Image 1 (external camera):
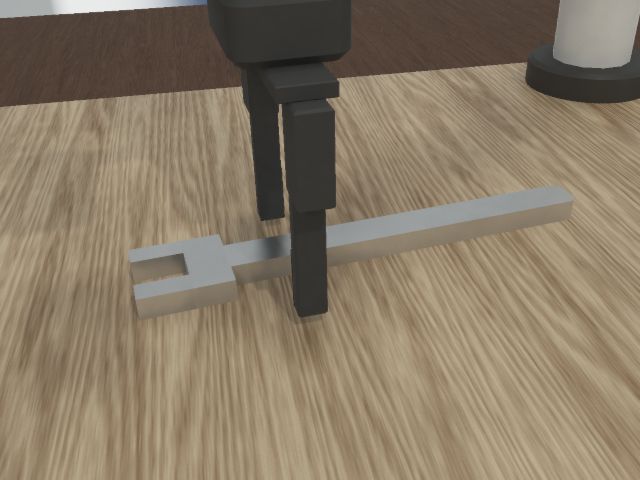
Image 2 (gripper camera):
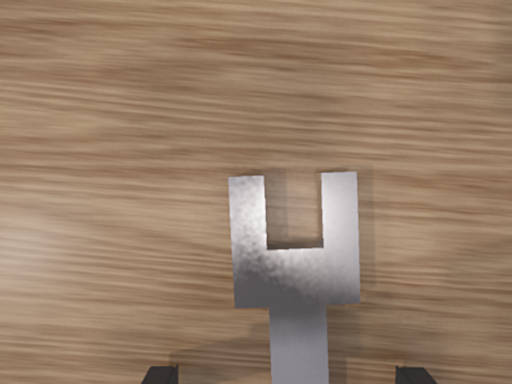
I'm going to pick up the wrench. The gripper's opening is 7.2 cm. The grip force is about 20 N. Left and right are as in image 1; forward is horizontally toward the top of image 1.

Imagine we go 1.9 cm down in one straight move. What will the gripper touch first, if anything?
The table
